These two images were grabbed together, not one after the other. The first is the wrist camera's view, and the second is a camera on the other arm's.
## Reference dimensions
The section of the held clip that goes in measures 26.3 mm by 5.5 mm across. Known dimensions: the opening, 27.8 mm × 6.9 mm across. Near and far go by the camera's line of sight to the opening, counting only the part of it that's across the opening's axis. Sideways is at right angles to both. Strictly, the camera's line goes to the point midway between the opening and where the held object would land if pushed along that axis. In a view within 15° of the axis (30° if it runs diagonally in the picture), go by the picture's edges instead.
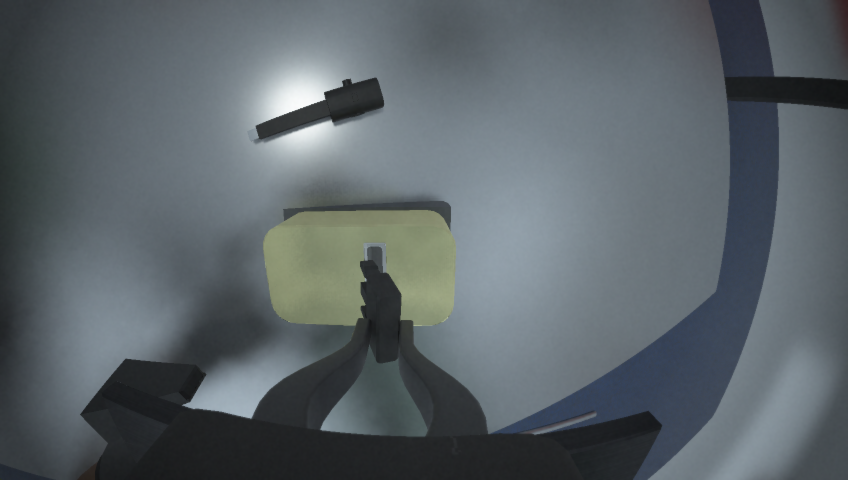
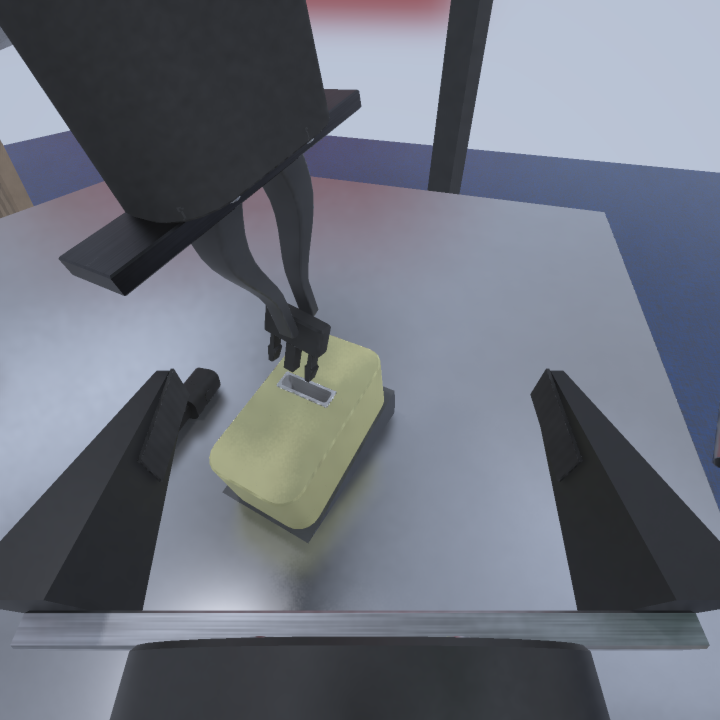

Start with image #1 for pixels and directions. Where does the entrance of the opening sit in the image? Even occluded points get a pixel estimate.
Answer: [375, 275]
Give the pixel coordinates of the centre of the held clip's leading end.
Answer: [366, 286]
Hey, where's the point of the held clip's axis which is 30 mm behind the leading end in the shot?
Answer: [388, 330]
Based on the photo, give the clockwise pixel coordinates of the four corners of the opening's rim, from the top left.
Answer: [366, 246], [382, 246], [384, 302], [369, 302]
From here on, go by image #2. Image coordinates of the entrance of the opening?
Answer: [305, 388]
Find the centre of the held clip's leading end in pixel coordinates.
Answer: [291, 368]
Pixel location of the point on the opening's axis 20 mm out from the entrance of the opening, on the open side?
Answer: [297, 364]
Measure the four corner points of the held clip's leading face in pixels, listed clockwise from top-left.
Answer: [268, 359], [275, 354], [315, 376], [308, 382]
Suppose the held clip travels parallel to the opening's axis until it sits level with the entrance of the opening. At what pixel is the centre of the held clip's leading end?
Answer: [300, 389]
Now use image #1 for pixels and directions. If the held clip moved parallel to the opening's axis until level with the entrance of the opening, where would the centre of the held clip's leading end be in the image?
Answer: [371, 270]
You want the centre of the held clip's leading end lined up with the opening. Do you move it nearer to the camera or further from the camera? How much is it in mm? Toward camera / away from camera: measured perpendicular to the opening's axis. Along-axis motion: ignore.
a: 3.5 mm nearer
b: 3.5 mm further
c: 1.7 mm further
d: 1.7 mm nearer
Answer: c
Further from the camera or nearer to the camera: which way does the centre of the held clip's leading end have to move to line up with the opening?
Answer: Further
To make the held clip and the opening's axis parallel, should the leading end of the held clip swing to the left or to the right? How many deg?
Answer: Right, 22°
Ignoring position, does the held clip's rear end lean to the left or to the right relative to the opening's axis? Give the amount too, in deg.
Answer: Right, 22°
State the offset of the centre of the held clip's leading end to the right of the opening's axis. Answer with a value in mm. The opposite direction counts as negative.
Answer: -2.5
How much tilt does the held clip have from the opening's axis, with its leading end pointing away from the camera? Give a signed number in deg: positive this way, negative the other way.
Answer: -2
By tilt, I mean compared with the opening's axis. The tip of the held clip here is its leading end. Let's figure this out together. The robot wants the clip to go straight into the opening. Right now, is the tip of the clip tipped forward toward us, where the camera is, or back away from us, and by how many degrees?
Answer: Forward toward us, 2 degrees.
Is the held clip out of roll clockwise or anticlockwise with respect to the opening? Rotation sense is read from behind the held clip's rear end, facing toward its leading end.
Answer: Clockwise
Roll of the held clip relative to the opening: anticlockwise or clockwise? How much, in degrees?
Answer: Clockwise, 2°
